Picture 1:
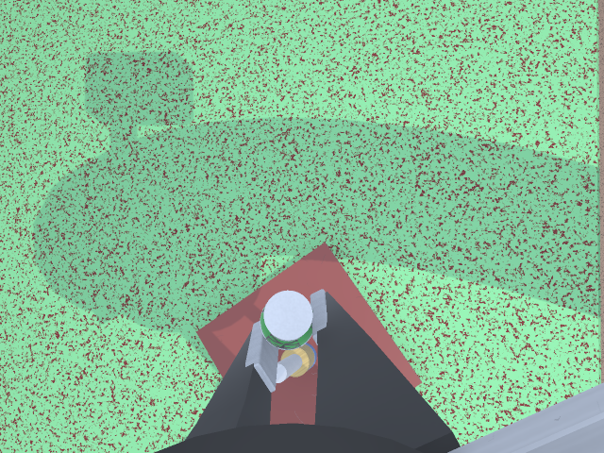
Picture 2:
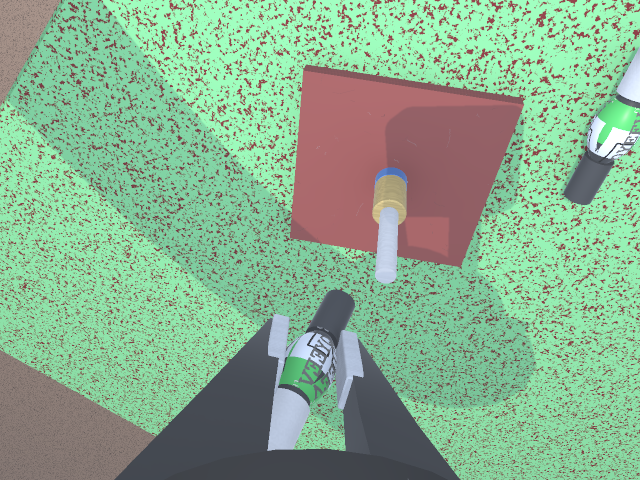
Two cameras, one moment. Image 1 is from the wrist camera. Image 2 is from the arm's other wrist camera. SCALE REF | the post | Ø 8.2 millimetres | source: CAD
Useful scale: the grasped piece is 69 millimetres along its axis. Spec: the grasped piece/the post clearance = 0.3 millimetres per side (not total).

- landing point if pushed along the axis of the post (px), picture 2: (341, 293)
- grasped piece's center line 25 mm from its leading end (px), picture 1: (287, 323)
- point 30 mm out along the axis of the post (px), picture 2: (382, 336)
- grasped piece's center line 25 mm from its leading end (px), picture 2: (317, 346)
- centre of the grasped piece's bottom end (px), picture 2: (340, 301)
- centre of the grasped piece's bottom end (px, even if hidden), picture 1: (287, 326)
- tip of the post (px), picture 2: (385, 275)
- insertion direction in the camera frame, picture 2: [0.14, -0.63, 0.76]
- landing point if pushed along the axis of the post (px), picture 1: (289, 326)
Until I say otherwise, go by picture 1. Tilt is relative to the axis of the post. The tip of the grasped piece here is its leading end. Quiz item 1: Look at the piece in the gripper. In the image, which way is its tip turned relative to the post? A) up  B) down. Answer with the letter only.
B
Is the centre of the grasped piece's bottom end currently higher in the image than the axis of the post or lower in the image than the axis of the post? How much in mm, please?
20 mm higher
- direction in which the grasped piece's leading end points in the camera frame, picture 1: [-0.03, 0.26, 0.97]
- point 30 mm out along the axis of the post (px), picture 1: (260, 385)
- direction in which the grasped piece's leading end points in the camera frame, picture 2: [0.35, -0.55, 0.75]
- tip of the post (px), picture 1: (277, 373)
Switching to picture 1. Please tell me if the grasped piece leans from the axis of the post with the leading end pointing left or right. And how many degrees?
11.7° left
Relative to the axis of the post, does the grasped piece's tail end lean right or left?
right
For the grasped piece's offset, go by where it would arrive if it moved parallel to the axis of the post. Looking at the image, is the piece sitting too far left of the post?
No
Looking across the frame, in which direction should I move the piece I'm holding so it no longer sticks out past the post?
To the left.
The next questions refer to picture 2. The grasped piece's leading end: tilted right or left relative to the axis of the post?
right
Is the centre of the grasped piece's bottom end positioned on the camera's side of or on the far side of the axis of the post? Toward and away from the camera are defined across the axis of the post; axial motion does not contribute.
far side
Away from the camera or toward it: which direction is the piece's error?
Away from the camera.
